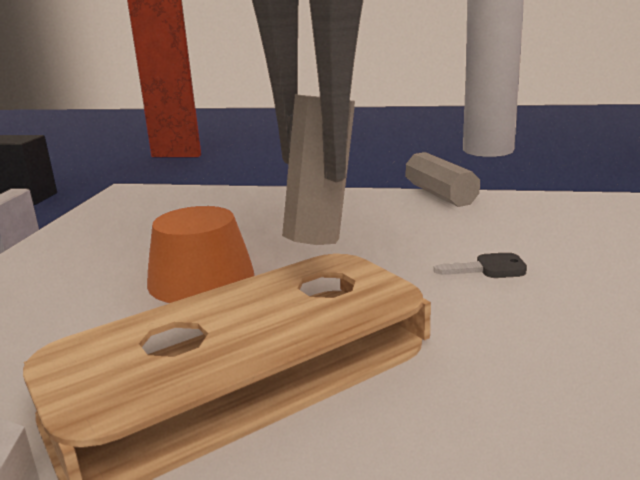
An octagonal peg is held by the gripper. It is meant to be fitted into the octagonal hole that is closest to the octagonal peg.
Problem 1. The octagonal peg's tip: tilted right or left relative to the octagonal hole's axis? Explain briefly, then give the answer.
Tip at (310, 237)
30 mm back along its center line: (318, 162)
If it were straight, that would be at (306, 164)
The difference has a component of 12.1 px right
At about 2.61 px/mm, that's 12.1 / 2.61 = 4.6 mm
Its top leans asin(4.6 / 30) = 9° that way, so its tip points left
Final answer: Left

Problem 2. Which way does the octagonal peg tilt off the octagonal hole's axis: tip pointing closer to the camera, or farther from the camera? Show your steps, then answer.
Tip at (310, 237)
30 mm back along its center line: (318, 162)
If it were straight, that would be at (306, 164)
The difference has a component of 3.1 px farther from the camera
At about 0.71 px/mm, that's 3.1 / 0.71 = 4.4 mm
Its top leans asin(4.4 / 30) = 8° that way, so its tip points closer to the camera
Final answer: Closer

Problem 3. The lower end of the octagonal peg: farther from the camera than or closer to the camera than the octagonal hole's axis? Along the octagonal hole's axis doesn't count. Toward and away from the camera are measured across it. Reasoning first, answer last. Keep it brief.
Tip at (310, 237), octagonal hole at (326, 284)
Gap along the axis ≈ 19.0 mm
Pushed straight in, it lands at (313, 280)
Its miss has a component of 5.1 px farther from the camera
Scale that way ≈ 1.1 px/mm
Offset = 5.1 / 1.1 = 4.6 mm
Final answer: Farther

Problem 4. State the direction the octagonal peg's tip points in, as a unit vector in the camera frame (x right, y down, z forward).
[-0.10, 0.96, 0.24]

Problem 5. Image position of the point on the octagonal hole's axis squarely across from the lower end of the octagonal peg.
(324, 241)

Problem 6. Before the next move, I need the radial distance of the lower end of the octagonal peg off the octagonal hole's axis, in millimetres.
7.0
